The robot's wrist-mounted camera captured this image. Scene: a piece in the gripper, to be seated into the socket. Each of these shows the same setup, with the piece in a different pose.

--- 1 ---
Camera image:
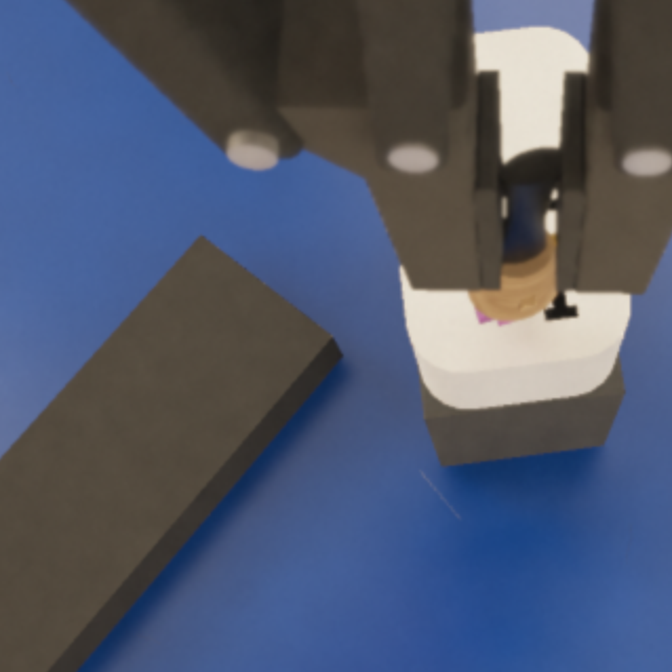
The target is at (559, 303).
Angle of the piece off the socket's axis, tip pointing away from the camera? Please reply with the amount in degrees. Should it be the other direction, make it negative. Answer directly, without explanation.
+5
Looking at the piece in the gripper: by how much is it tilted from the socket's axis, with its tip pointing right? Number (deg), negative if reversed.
-3
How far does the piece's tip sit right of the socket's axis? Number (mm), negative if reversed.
-9
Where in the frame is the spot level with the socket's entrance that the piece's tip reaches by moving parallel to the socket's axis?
(508, 313)

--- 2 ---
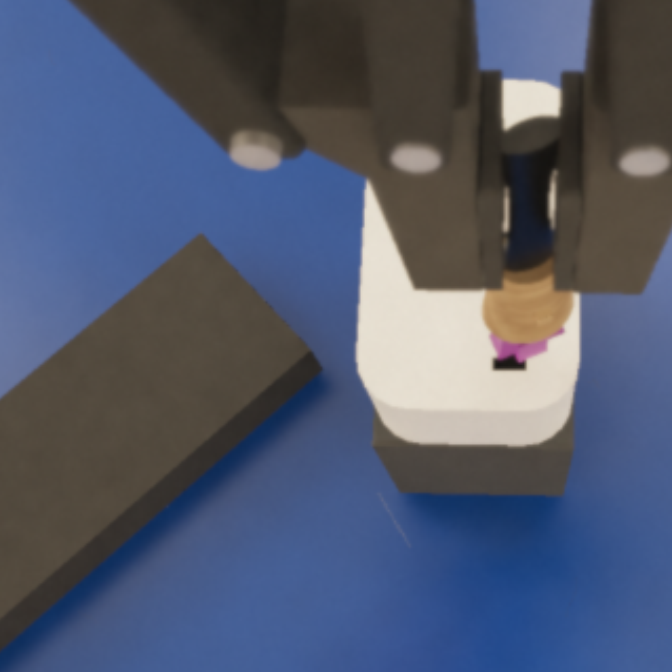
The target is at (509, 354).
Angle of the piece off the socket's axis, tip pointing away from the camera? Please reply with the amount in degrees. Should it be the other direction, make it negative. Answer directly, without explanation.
-1
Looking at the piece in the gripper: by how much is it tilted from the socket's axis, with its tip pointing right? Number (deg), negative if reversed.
0
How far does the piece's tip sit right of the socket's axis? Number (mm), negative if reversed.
+3
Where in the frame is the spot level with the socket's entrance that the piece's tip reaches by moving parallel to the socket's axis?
(526, 354)

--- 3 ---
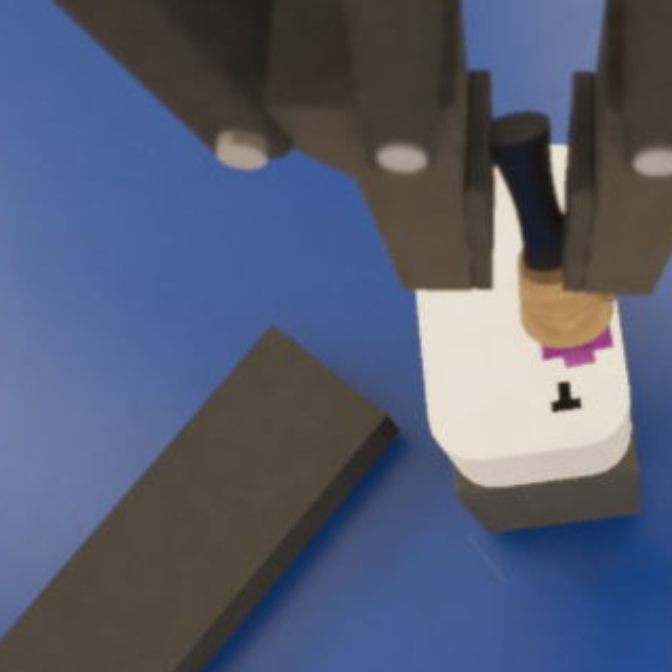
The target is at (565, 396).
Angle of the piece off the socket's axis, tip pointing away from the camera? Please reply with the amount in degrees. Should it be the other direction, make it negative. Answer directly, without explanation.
-3
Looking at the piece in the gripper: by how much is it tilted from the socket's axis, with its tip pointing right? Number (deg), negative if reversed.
+2
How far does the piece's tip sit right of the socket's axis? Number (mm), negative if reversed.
+4
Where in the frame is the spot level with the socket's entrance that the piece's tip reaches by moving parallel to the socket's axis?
(586, 394)

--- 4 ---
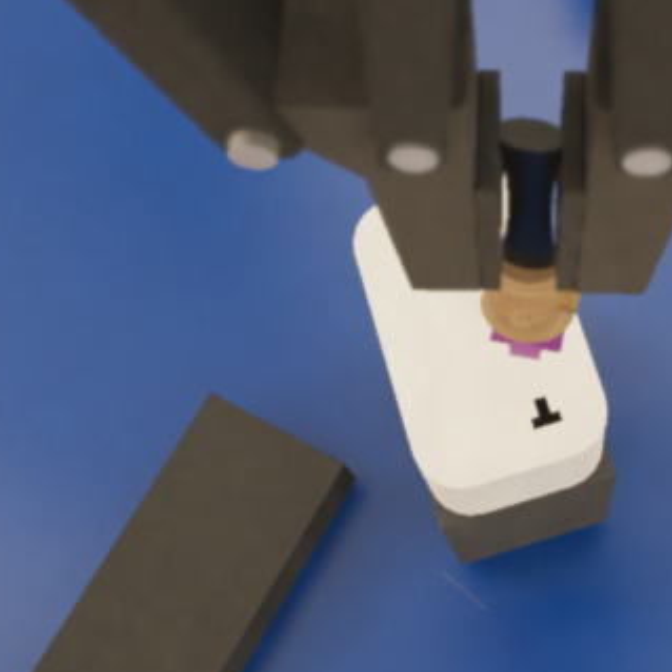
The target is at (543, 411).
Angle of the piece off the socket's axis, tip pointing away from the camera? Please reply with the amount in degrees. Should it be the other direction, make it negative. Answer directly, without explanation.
+1
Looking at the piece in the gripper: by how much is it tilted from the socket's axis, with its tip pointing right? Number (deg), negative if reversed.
-2
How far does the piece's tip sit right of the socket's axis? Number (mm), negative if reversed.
-2
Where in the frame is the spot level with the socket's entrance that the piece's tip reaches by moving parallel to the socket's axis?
(531, 395)

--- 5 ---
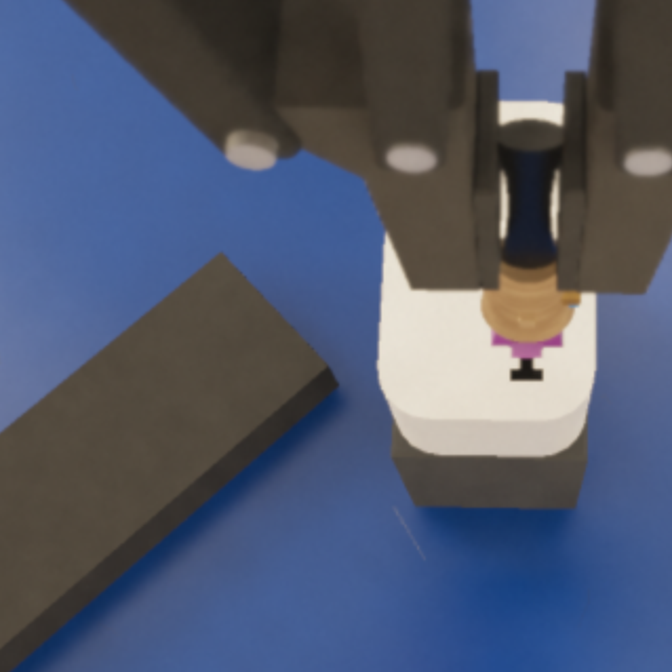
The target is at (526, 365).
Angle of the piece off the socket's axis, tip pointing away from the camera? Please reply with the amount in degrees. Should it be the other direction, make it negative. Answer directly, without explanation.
0
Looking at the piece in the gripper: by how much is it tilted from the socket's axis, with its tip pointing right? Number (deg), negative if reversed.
0
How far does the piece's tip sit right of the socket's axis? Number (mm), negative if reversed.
0
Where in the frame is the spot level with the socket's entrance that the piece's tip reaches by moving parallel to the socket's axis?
(526, 365)

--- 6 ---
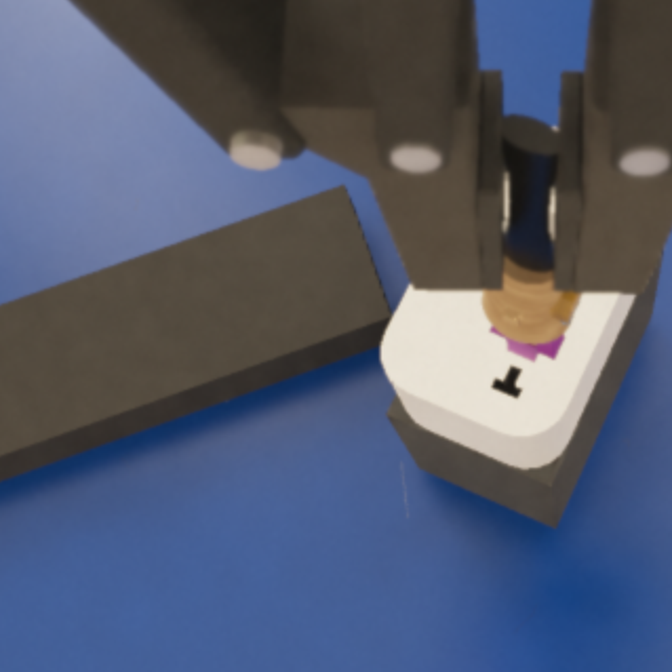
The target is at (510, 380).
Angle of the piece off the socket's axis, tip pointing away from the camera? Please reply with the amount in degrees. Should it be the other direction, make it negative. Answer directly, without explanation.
+1
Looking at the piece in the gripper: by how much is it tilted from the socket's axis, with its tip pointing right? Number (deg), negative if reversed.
-3
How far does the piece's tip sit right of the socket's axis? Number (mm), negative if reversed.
+4
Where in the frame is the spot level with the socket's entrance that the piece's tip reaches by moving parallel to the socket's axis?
(533, 389)

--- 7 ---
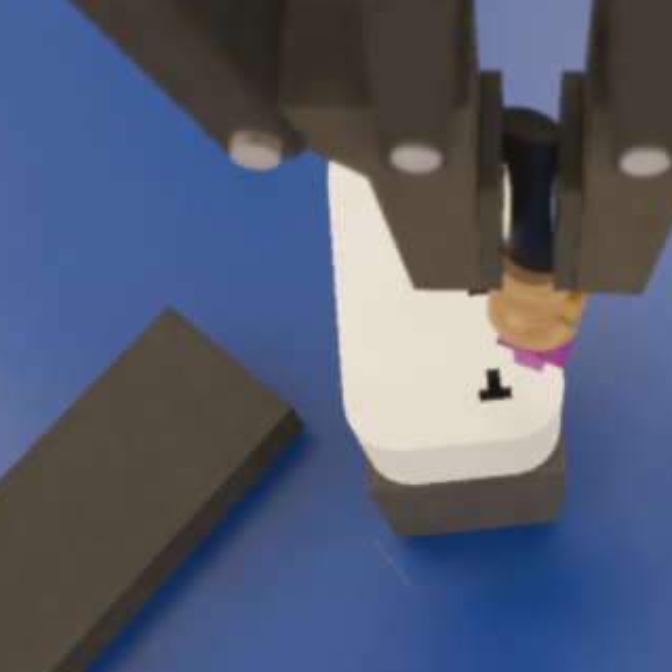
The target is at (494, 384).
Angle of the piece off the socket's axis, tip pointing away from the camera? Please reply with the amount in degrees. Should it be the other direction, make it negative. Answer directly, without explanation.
-2
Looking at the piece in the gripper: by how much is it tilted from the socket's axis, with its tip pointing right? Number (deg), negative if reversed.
+1
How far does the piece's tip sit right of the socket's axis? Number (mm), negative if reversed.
+7
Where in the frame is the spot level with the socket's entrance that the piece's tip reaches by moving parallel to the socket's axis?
(533, 373)

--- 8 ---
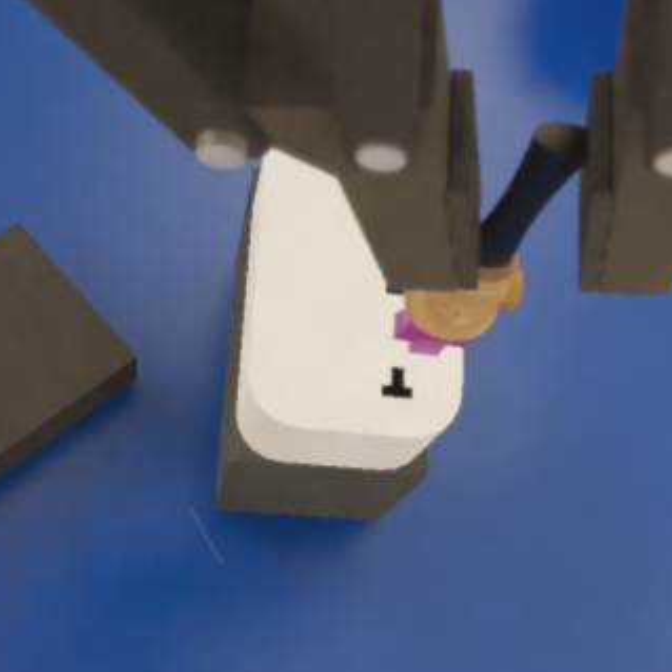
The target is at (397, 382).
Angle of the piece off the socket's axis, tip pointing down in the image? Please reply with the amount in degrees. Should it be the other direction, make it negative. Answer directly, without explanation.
0
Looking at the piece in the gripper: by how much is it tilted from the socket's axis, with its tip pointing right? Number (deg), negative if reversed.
0
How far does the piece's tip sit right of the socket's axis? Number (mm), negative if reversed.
0
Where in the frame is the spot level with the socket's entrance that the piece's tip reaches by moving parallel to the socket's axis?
(398, 374)
